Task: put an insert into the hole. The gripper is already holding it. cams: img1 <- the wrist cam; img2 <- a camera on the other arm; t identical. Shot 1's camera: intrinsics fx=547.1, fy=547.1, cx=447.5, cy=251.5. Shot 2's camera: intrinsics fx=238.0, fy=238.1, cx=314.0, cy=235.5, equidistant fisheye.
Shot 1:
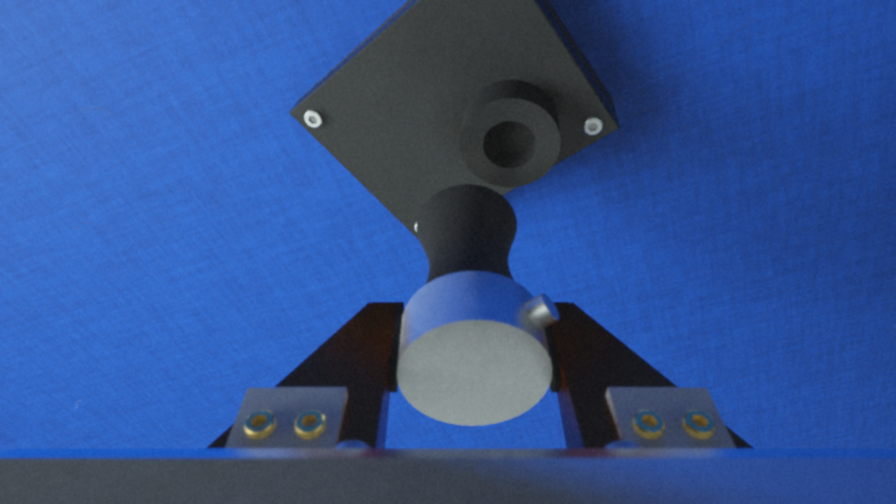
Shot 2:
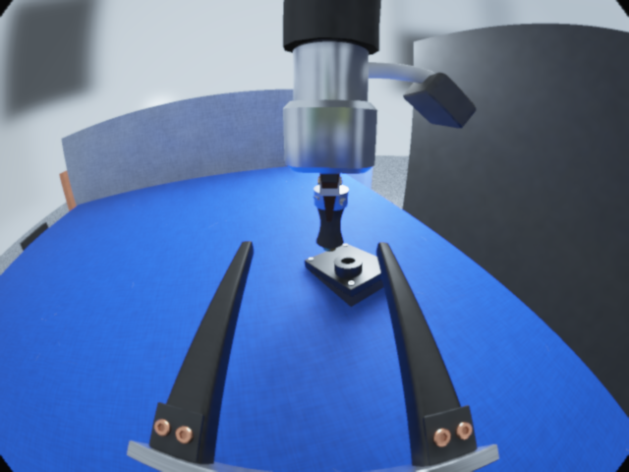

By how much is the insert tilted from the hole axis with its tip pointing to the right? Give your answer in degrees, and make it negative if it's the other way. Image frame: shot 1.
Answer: -6
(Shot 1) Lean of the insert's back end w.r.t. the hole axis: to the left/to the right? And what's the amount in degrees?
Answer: right, 6°
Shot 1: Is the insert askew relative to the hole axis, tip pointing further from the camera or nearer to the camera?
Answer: further
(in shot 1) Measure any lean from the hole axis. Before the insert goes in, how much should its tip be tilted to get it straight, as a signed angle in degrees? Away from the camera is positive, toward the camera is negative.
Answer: -5°
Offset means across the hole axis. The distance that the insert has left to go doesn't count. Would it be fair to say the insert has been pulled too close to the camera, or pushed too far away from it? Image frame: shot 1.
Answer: pushed
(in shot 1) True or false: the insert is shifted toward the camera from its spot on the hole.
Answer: False
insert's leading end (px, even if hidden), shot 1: (465, 212)
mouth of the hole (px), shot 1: (509, 145)
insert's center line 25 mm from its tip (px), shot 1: (468, 267)
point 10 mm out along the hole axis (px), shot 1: (508, 165)
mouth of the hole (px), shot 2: (348, 260)
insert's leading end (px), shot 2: (329, 248)
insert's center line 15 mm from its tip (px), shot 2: (330, 234)
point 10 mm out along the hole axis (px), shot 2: (347, 251)
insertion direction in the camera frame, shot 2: [0.09, 0.92, 0.38]
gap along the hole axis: 8.5 mm
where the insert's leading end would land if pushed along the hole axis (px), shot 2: (330, 256)
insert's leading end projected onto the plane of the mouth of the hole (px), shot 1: (468, 195)
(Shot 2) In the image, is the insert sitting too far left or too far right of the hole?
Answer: Left
